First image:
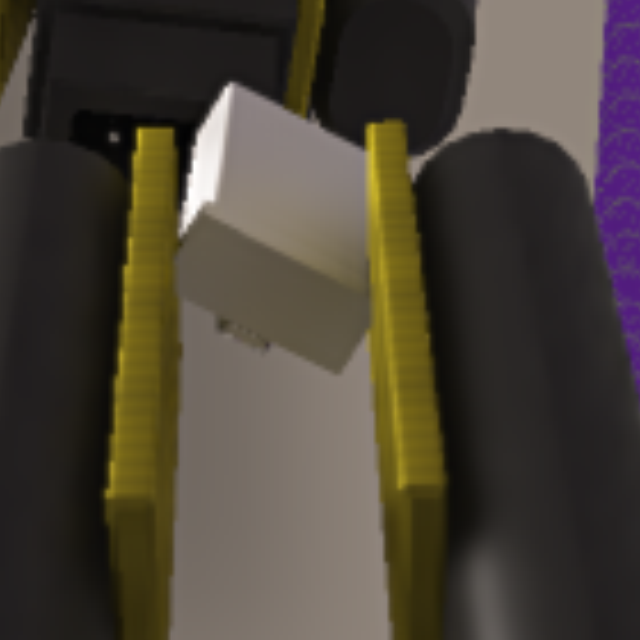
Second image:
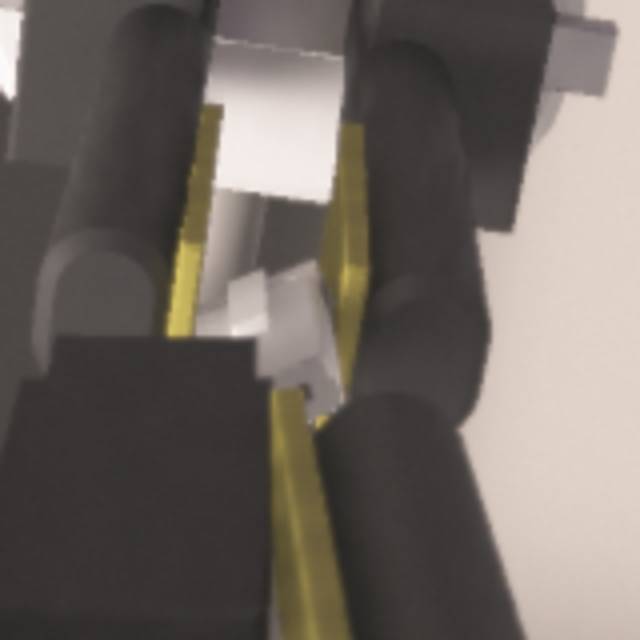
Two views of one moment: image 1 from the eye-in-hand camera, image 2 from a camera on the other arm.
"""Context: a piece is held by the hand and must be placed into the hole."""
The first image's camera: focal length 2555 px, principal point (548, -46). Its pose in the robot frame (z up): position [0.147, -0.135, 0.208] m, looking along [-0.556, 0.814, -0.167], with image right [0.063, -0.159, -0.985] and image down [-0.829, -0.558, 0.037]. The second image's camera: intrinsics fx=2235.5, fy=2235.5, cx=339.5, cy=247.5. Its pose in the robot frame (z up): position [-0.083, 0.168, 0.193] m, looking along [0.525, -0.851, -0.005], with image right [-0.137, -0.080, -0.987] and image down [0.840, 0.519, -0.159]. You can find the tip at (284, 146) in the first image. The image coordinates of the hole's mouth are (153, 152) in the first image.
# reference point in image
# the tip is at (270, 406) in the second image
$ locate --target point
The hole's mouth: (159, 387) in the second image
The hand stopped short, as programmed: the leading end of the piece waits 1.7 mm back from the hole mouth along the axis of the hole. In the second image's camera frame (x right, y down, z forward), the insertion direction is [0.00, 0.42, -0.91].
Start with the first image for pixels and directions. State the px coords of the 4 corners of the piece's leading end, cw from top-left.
(231, 78), (373, 154), (336, 212), (194, 138)

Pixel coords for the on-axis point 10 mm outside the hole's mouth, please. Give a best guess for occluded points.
(148, 226)

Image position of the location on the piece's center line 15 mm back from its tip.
(276, 237)

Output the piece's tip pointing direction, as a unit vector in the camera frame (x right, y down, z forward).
[-0.06, -0.34, 0.94]

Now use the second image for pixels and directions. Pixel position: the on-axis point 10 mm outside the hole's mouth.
(167, 333)

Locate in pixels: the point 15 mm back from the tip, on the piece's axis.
(264, 344)

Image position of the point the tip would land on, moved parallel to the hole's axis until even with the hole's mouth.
(269, 416)

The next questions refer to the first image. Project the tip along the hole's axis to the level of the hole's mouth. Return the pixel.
(284, 134)

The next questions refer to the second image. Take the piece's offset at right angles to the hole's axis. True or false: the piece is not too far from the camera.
False

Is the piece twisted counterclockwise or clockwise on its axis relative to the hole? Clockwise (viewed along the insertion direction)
Clockwise

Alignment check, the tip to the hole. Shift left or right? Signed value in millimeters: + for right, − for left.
-9.5

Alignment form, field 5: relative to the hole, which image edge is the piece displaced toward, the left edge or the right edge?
Right edge

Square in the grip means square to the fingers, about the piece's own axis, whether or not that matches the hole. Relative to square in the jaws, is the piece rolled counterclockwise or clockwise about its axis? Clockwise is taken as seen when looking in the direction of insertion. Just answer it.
Clockwise

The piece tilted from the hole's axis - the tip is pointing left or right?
Right

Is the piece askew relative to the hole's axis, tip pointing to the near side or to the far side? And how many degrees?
7 degrees to the near side

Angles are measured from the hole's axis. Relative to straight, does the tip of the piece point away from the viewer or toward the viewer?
toward
